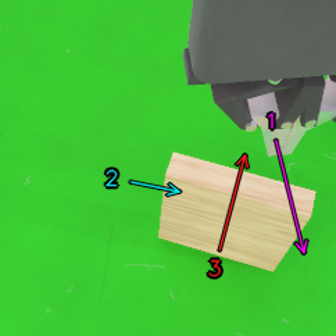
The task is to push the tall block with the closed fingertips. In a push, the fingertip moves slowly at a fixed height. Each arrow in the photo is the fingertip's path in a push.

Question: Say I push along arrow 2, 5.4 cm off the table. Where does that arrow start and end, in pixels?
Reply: From [130, 181] to [179, 191]

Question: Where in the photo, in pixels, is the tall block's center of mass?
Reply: [227, 217]

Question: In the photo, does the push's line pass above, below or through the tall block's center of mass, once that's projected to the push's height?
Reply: Through it

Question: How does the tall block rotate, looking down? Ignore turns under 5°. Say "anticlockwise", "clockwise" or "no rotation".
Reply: no rotation
